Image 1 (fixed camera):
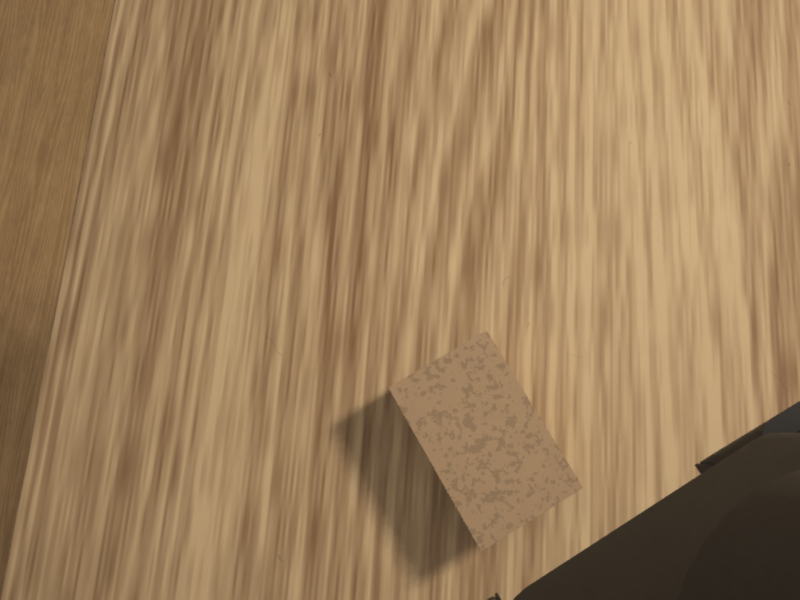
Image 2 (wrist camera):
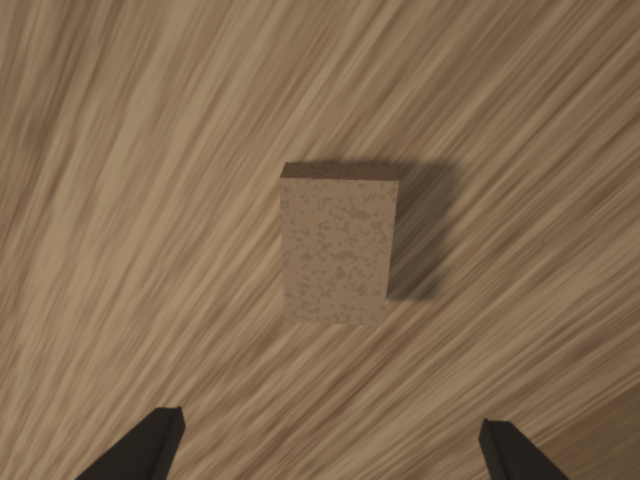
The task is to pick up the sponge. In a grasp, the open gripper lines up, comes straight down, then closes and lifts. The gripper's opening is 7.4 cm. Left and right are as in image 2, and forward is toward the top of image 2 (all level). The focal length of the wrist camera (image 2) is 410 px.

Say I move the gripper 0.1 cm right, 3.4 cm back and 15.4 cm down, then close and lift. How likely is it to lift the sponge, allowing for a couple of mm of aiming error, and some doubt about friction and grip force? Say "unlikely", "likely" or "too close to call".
likely

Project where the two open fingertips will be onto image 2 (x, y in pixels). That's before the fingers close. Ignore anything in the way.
(277, 242) and (397, 245)

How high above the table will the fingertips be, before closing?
1.3 cm

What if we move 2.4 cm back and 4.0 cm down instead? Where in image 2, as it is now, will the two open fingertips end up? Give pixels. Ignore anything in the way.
(231, 367) and (434, 375)
